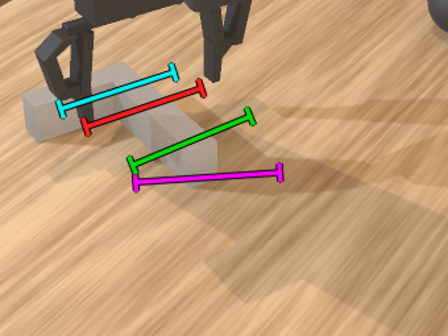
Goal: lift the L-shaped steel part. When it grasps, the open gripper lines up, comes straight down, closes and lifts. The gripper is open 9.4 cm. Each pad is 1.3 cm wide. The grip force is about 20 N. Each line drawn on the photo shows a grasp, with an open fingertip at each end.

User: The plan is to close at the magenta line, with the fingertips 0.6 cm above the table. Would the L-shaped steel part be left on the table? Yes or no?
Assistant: Yes
